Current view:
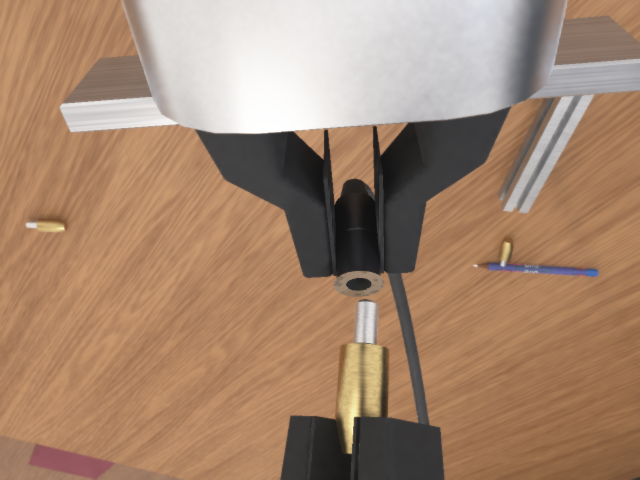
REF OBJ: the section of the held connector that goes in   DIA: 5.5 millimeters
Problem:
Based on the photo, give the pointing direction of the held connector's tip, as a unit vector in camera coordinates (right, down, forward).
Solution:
[0.08, -0.92, 0.39]

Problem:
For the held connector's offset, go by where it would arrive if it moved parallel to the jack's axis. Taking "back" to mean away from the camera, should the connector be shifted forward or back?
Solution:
forward

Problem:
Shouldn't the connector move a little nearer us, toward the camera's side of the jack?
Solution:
Yes

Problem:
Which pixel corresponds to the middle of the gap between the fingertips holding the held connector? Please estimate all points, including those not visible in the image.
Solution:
(363, 421)

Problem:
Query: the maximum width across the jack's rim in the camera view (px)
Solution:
25 px

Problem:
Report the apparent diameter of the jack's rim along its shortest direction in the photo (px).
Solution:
13 px

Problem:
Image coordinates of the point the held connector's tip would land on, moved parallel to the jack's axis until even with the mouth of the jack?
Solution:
(366, 289)

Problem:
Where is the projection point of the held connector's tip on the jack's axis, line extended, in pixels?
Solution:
(359, 296)

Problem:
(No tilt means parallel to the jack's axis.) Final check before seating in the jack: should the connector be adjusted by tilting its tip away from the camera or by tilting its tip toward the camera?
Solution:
It should be adjusted by tilting its tip 11.7° away from the camera.

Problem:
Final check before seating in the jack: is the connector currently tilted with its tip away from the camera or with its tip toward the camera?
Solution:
It is tilted with its tip 11.7° toward the camera.

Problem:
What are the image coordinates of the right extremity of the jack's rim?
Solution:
(371, 283)

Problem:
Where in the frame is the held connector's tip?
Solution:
(367, 301)

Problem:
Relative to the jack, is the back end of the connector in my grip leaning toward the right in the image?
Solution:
No

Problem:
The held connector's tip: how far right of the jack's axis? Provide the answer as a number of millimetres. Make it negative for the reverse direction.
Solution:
+1.7

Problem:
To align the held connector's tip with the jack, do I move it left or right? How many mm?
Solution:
left, 1.7 mm

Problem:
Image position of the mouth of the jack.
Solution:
(358, 284)

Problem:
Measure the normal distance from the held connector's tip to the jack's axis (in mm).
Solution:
3.1 mm
